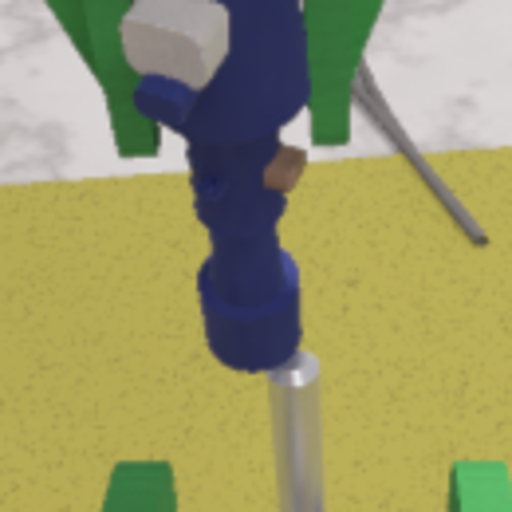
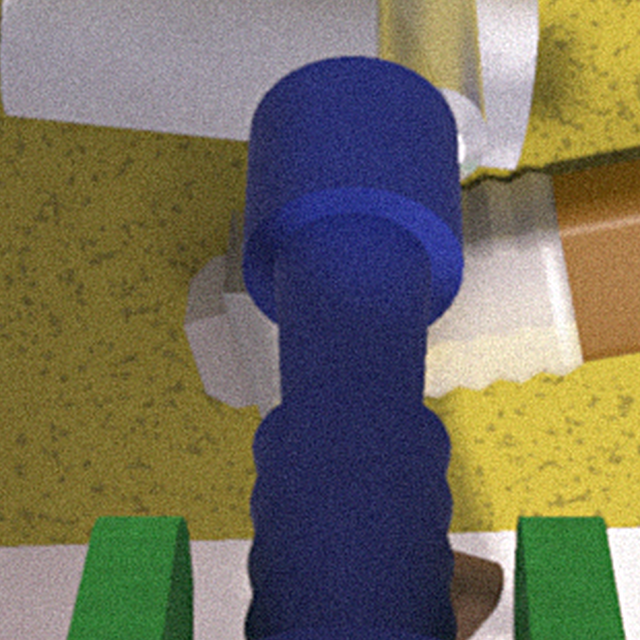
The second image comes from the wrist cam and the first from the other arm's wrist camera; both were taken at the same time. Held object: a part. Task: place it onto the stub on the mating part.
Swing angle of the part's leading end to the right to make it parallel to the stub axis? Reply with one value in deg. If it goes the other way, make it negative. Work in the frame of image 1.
0
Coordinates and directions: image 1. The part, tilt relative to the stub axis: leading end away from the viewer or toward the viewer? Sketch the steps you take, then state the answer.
If it were straight, the part would be seen about 49° from end-on
It's seen about 36° from end-on
Its rear end leans 49 - 36 = 13° toward the viewer, so its leading end points away from the viewer
Answer: Away
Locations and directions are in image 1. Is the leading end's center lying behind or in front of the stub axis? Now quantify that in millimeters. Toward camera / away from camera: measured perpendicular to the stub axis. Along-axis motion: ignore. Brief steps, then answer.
Image 1: leading end at [254, 334], stub at [292, 359]
Image 2: leading end at [354, 137], stub at [430, 150]
Let g be the gap along the axis, d the offset away from image 1's camera, and s the offset to the right in image 1
s ≈ -5.6 mm
In image 1 it looks 4.3 mm out along the axis: 0.73 g + 0.68 d + 0.01 s = 4.3
In image 2 it looks -1.1 mm out along the axis: 0.48 g - 0.88 d + 0.02 s = -1.1
Solving: g = 3.3 mm, d = 2.9 mm
Answer: Behind, 2.9 mm
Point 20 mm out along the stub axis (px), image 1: [285, 257]
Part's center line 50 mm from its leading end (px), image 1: [227, 84]
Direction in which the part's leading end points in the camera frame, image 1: [0.00, 0.48, 0.87]
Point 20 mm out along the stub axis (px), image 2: [436, 297]
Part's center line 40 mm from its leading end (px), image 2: [351, 582]
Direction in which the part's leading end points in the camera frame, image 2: [-0.01, -0.79, 0.61]
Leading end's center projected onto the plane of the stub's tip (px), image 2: [354, 116]
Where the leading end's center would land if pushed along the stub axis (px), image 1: [255, 349]
